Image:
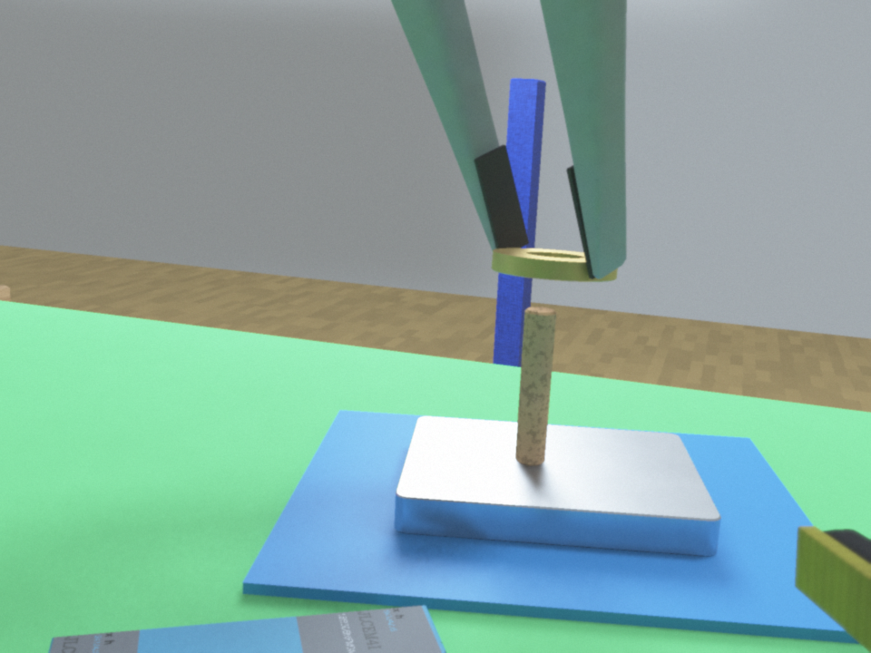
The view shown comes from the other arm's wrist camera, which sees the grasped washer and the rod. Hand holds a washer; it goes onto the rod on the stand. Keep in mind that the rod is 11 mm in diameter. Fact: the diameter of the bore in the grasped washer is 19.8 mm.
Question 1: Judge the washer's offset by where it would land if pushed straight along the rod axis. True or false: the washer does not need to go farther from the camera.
False

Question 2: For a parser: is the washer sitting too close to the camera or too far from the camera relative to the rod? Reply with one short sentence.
It is too close to the camera.

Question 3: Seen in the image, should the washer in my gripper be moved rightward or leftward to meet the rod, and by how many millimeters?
Leftward, 3.5 mm

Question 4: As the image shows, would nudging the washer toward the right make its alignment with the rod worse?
Yes

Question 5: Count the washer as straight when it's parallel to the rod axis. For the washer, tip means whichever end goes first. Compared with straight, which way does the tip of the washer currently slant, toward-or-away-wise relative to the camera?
Toward the camera
